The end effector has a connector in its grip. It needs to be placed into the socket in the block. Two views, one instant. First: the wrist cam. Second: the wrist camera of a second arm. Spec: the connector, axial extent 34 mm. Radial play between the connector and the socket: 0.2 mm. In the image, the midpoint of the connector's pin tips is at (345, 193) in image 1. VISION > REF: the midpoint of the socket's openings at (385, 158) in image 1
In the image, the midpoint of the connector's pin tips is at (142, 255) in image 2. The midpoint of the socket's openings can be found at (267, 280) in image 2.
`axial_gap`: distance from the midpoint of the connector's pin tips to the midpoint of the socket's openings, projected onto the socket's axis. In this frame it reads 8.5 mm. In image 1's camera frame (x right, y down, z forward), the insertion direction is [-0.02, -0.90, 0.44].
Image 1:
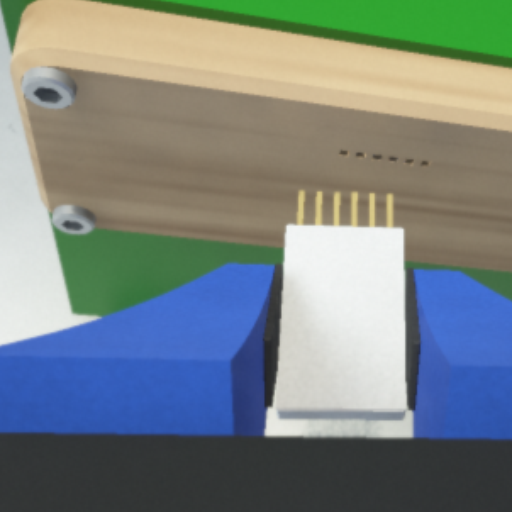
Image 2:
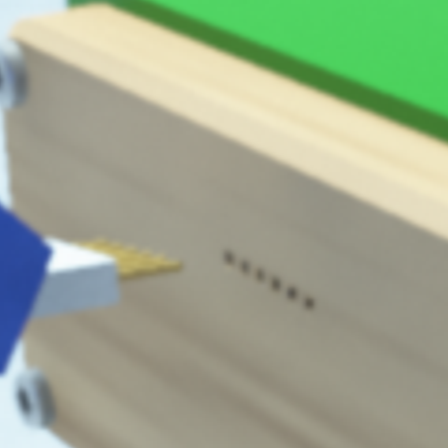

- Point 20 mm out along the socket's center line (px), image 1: (384, 275)
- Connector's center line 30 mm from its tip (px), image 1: (341, 384)
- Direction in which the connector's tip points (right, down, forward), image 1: [-0.03, -0.87, 0.50]
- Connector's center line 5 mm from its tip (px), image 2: (90, 263)
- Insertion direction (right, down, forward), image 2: [0.83, -0.27, 0.49]
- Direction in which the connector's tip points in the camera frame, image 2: [0.83, -0.21, 0.51]
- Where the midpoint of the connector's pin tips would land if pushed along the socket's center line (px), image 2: (228, 234)
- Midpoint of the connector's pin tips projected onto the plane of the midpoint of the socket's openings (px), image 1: (347, 145)
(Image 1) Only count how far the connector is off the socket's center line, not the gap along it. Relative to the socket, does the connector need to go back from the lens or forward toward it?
Back from the lens, 3.4 mm.
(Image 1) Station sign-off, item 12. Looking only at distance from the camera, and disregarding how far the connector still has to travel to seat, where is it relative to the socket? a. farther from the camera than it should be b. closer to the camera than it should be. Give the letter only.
b
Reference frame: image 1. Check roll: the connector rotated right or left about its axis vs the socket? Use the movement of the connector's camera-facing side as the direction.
Left
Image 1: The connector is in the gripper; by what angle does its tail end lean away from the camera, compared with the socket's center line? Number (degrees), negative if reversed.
-4
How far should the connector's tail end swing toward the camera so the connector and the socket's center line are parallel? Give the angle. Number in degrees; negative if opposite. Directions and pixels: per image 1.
-4
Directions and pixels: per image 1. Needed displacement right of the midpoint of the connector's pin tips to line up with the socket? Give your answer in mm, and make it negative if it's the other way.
5.7
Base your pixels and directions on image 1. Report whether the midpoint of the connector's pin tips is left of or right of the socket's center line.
Left
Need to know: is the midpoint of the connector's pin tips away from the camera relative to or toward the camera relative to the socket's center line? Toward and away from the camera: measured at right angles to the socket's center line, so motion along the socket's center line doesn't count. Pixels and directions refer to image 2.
Away
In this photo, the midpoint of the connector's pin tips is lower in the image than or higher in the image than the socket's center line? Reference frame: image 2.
Higher
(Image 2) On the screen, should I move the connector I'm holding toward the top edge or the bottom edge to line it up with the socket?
bottom
